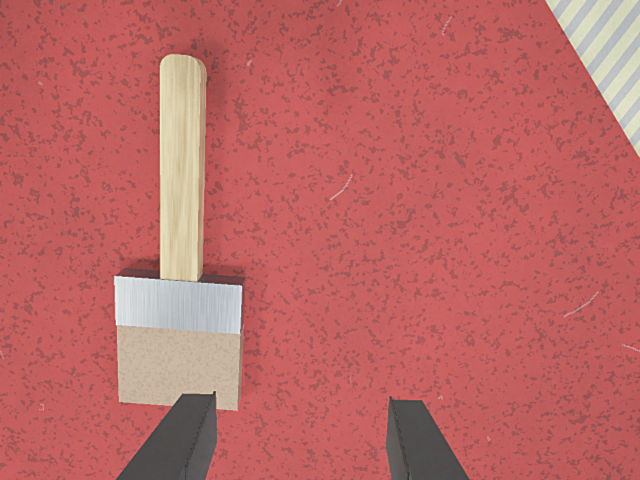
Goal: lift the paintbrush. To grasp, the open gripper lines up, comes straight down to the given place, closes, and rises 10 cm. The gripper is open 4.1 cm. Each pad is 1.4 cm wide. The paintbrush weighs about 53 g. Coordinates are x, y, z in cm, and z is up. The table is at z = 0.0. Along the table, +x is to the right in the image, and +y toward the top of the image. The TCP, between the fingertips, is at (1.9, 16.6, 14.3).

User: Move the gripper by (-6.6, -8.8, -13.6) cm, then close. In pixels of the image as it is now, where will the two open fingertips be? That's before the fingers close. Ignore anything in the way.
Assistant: (155, 409) and (230, 411)

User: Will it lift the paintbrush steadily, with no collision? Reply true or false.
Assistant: false
